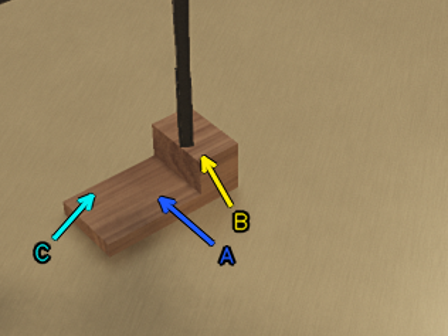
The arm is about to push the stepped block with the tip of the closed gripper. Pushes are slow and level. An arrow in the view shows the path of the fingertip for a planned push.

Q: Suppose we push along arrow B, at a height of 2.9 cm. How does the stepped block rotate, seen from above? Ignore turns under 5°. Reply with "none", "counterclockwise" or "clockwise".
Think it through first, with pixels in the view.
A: The push goes from (230, 205) to (203, 158).
In the view, it goes mostly up.
The center of mass is at (170, 175). Projected to the push's height, it's at (169, 155).
The push's line passes right of the center of mass.
Pushing up, right of the center of mass, turns it counterclockwise.
Answer: counterclockwise
